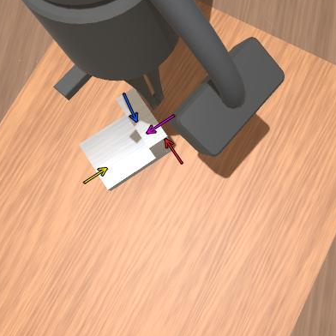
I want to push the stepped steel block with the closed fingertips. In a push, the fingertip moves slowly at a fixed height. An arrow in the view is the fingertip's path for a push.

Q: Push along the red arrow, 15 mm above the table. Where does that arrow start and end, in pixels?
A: From [181, 163] to [165, 139]

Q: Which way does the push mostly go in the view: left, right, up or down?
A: up

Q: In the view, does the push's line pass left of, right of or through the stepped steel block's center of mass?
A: Right of it

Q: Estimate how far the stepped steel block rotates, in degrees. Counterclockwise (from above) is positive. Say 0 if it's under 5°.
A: 12
